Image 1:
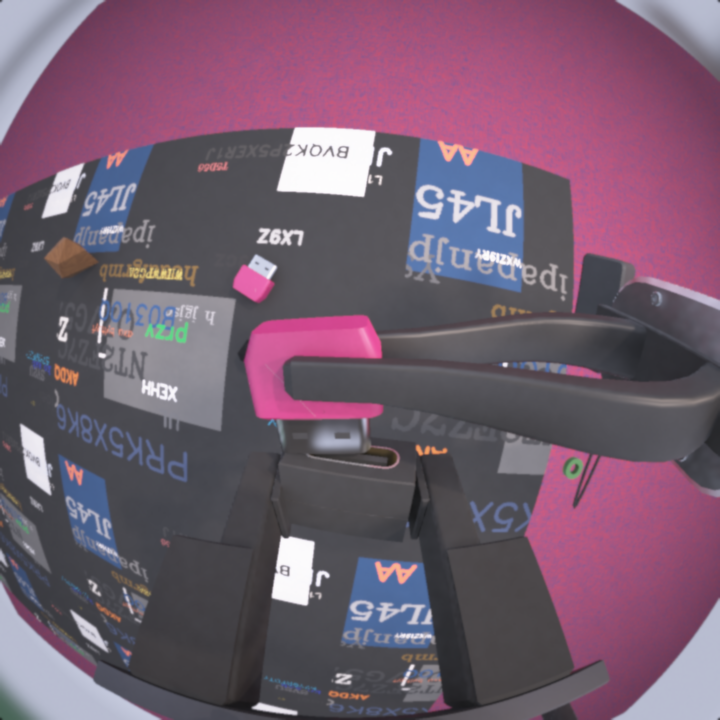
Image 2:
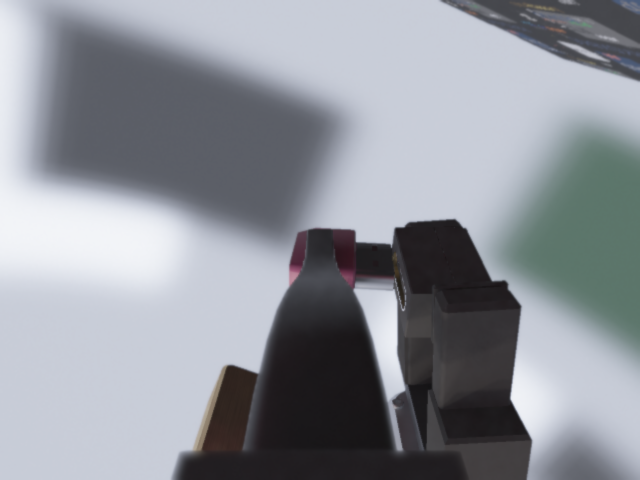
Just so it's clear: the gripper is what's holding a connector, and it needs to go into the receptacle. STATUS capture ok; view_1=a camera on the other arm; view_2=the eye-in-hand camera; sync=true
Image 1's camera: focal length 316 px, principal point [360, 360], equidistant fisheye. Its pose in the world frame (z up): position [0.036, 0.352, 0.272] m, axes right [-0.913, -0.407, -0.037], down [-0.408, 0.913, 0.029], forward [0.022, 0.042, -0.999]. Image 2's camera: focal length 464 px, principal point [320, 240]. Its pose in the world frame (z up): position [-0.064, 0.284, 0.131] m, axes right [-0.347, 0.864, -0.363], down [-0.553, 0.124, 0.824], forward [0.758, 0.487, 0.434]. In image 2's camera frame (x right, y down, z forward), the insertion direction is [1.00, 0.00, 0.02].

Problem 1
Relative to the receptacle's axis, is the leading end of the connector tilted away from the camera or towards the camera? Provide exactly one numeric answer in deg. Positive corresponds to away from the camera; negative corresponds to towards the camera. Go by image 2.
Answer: -4

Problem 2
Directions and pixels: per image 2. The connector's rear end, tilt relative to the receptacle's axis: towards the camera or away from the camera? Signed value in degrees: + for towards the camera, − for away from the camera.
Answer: -4

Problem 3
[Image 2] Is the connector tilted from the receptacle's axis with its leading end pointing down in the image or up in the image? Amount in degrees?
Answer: down, 3°

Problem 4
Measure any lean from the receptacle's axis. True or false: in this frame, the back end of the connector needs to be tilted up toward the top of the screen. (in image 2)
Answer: False

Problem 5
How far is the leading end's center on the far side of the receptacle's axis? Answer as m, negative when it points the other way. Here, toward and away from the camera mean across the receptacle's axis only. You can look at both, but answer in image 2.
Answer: +0.005

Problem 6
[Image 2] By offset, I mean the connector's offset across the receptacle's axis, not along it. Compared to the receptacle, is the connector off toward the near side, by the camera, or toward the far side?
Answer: Toward the far side, 5 mm.

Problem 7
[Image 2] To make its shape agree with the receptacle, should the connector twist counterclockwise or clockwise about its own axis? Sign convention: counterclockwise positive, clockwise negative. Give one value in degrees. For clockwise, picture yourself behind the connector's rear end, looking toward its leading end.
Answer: -8

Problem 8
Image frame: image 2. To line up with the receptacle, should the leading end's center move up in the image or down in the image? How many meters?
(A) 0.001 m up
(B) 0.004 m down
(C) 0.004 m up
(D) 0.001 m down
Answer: B
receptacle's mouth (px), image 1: [351, 453]
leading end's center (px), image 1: [325, 446]
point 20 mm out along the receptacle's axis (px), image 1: [353, 383]
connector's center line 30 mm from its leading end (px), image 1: [311, 332]
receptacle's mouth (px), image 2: [398, 278]
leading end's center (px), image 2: [392, 266]
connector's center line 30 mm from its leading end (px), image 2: [299, 261]
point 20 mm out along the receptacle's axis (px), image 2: [334, 278]
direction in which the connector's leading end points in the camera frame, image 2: [1.00, 0.05, -0.06]
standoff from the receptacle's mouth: 0.001 m
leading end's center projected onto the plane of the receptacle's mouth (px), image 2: [395, 266]
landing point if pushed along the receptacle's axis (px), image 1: [325, 449]
